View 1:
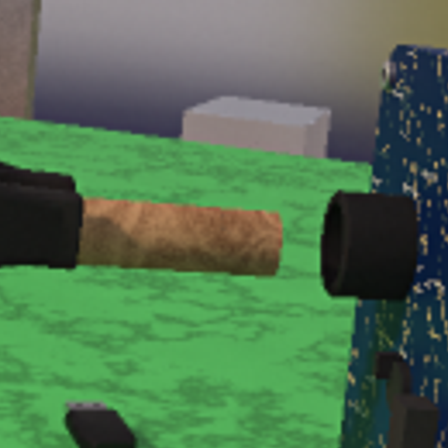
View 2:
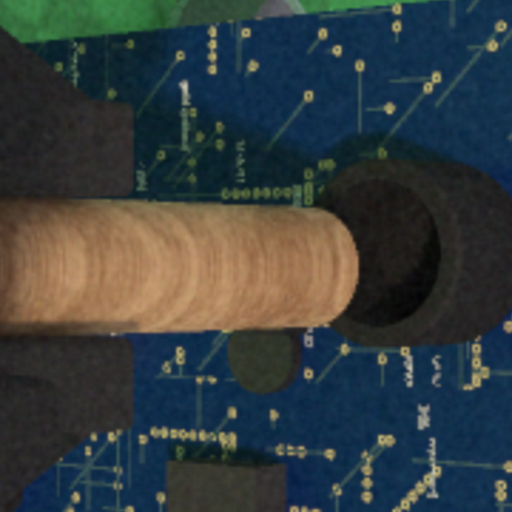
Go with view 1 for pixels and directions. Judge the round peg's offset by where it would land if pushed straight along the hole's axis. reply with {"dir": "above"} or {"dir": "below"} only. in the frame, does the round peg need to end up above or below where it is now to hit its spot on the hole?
{"dir": "above"}
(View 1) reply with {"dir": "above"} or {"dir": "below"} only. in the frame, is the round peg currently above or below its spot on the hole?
{"dir": "below"}
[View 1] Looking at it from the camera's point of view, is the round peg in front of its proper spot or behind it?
front
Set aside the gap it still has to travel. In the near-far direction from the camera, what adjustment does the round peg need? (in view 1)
Move it farther from the camera.
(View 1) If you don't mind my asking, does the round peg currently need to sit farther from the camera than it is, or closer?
farther
